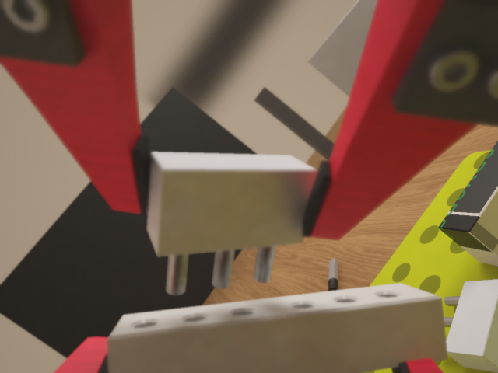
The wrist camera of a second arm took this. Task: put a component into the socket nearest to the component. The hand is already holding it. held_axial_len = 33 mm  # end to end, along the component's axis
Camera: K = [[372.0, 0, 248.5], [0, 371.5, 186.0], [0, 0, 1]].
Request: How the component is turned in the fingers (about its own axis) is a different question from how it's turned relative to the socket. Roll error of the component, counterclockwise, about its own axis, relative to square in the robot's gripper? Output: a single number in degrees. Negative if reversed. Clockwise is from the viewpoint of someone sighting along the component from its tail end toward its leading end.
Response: 26

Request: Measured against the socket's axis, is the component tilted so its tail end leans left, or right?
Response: Right

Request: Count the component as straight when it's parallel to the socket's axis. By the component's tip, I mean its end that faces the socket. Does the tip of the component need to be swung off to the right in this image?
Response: Yes.

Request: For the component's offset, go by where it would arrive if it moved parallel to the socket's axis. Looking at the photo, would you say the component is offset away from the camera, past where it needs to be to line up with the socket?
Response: Yes

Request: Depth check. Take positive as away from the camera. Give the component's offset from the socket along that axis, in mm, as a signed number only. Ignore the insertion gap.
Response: +3

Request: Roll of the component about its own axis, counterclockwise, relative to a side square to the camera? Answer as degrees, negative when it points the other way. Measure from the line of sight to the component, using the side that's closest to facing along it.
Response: 24

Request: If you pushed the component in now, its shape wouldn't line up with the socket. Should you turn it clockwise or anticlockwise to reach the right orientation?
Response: Turn it clockwise.

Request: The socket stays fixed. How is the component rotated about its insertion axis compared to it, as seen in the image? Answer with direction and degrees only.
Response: counterclockwise 16 degrees

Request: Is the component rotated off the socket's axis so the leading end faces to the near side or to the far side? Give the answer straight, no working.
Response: Far side

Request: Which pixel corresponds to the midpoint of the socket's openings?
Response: [195, 317]

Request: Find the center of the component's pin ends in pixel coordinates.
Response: [221, 283]

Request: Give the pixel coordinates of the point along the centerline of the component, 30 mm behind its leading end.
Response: [235, 174]

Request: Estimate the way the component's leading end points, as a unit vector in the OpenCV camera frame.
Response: [-0.13, 0.94, 0.32]

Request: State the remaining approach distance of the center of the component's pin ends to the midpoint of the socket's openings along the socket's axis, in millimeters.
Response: 7 mm

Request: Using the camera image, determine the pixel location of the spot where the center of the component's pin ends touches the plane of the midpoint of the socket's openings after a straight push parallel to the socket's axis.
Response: [222, 310]
